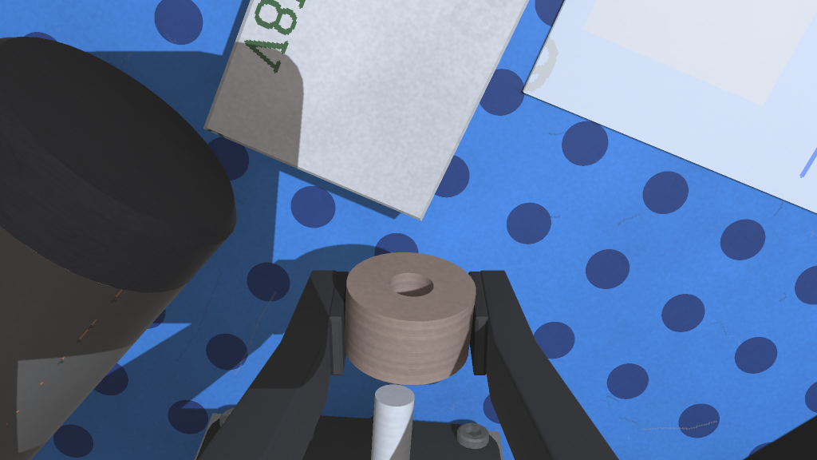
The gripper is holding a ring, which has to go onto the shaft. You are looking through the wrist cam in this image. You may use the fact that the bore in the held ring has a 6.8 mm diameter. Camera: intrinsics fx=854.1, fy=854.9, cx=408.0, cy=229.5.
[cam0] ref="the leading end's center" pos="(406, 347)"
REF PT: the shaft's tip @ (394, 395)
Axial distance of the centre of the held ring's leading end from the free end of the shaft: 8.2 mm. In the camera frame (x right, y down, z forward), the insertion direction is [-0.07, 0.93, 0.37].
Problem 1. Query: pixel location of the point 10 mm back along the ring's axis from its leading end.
(410, 293)
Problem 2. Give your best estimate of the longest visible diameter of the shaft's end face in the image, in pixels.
39
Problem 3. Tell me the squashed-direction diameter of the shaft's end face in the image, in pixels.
22
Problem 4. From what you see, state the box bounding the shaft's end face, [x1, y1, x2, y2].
[375, 384, 414, 406]
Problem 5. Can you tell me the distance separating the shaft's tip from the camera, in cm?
13.9 cm
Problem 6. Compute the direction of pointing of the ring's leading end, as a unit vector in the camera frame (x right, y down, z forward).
[-0.07, 0.88, 0.47]
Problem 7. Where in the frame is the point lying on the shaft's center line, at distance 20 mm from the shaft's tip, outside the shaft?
(402, 282)
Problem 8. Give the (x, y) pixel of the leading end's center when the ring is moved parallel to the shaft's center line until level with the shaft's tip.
(402, 391)
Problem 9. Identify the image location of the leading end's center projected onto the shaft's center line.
(397, 350)
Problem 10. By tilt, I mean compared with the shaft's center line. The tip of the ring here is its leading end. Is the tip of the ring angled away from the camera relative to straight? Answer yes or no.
yes
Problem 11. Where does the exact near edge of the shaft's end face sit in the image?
(393, 406)
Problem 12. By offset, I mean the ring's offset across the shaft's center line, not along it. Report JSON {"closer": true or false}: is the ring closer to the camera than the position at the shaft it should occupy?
{"closer": false}
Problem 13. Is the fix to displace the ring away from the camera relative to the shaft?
No
